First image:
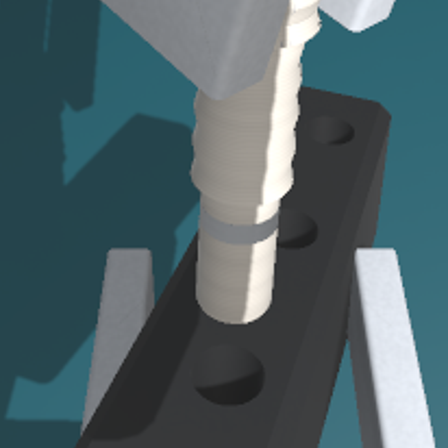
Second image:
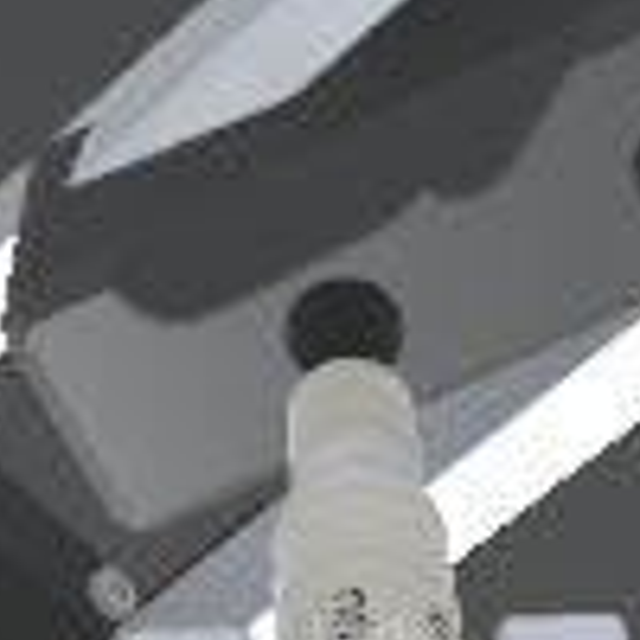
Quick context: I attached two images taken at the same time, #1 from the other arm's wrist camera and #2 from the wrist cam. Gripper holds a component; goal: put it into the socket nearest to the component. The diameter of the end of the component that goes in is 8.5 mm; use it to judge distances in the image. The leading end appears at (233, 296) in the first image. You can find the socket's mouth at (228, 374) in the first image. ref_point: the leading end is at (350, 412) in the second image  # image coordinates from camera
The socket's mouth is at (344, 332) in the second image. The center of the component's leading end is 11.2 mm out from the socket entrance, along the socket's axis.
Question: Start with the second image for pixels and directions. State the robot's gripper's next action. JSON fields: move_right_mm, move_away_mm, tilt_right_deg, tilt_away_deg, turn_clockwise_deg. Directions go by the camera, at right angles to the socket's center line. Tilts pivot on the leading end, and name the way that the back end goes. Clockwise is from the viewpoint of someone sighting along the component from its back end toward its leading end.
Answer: {"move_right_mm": 0.0, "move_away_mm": 0.0, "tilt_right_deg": 0, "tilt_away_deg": 0, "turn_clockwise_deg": 0}
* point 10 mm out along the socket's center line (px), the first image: (232, 305)
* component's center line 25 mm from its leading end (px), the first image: (246, 100)
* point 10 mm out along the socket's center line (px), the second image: (349, 403)
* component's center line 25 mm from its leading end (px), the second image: (367, 632)
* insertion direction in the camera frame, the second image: [0.00, -0.26, 0.96]
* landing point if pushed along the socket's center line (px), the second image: (344, 332)
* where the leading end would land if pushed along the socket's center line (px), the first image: (228, 374)
